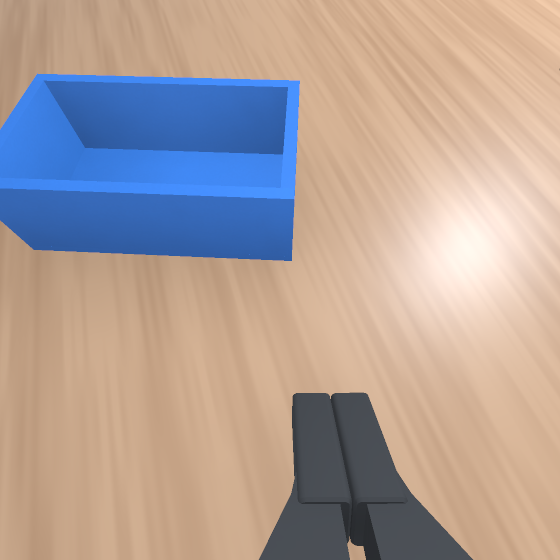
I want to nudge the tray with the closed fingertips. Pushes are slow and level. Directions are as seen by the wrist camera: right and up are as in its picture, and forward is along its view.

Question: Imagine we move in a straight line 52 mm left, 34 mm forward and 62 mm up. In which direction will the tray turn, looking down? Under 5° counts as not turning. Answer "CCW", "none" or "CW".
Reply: none
